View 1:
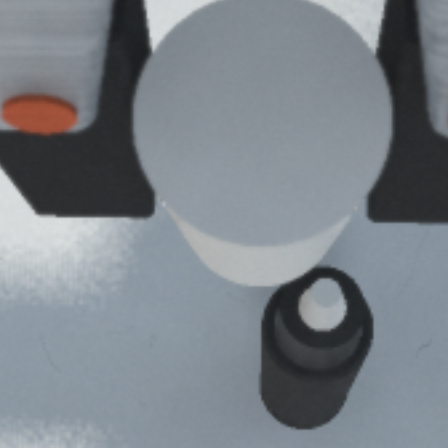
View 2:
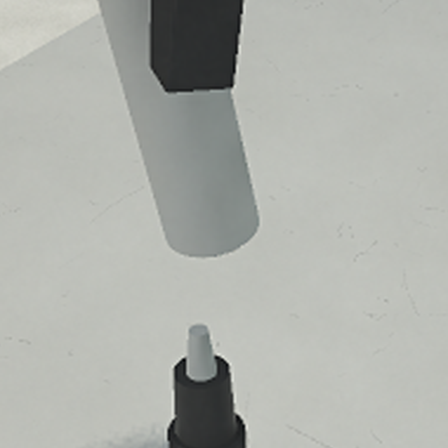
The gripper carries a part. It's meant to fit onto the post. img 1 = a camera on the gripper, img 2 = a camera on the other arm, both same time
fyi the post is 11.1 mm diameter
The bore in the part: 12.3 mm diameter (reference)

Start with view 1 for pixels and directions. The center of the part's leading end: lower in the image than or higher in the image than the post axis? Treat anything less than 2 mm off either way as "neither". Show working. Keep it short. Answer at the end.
Bottom at [260, 208], post at [326, 292]
Gap along the axis ≈ 14.6 mm
Pushed straight on, it lands at [260, 240]
Its miss has a component of 52.3 px up in the image
Scale that way ≈ 8.67 px/mm
Offset = 52.3 / 8.67 = 6.0 mm
=> Higher
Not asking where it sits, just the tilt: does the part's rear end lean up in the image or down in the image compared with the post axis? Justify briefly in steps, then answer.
Bottom at [260, 208]
50 mm back along its center line: [261, 136]
If it were straight, that would be at [261, 27]
The difference has a component of 106.4 px down in the image
At about 13.78 px/mm, that's 106.4 / 13.78 = 7.7 mm
Its rear end leans asin(7.7 / 50) = 9° that way, so its bottom points up in the image
=> Down
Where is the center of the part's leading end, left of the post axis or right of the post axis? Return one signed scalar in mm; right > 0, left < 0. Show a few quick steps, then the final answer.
Bottom at [260, 208], post at [326, 292]
Gap along the axis ≈ 14.6 mm
Pushed straight on, it lands at [260, 240]
Its miss has a component of 65.0 px left
Scale that way ≈ 8.93 px/mm
Offset = 65.0 / 8.93 = 7.3 mm
=> -7.3
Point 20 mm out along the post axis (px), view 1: [335, 253]
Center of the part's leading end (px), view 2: [212, 228]
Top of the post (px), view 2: [198, 330]
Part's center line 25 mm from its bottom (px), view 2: [180, 101]
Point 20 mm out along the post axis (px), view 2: [190, 232]
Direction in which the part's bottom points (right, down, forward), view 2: [0.13, 0.69, 0.71]
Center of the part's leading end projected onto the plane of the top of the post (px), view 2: [217, 298]
